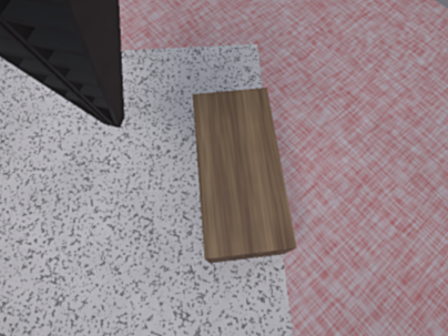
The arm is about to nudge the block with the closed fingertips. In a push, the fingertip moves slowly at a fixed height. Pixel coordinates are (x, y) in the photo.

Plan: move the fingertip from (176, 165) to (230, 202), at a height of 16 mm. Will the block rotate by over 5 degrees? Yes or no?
Yes

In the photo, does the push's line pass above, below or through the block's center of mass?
Below it

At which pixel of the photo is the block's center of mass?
(238, 175)

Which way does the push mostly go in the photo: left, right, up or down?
right
